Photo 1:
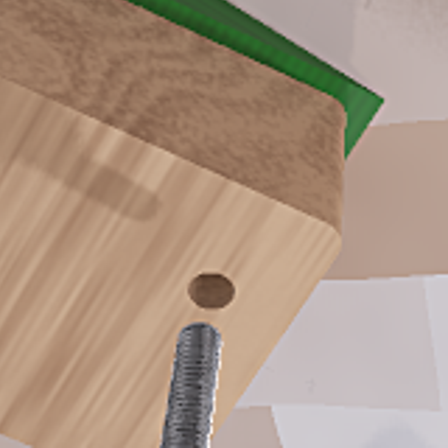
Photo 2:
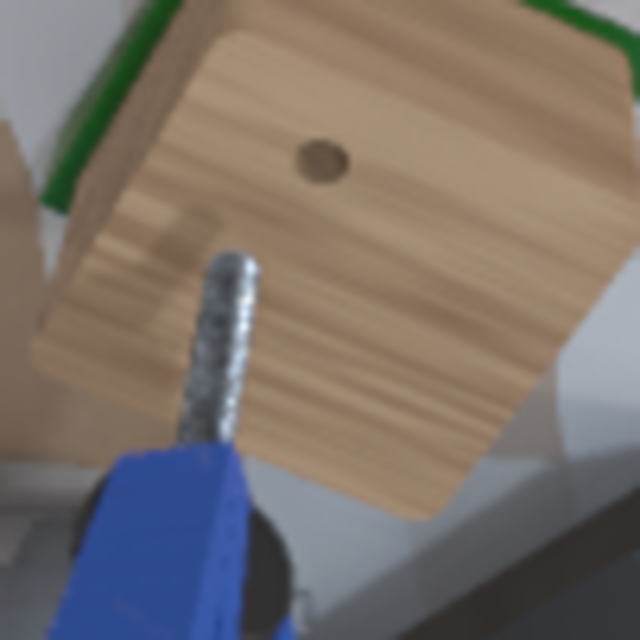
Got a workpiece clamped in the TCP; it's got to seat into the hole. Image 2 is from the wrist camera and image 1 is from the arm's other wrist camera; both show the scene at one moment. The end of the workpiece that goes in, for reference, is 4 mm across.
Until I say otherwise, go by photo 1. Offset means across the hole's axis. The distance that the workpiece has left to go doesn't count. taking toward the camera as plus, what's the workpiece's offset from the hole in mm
+5.6 mm
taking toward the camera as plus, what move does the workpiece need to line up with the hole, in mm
-5.6 mm
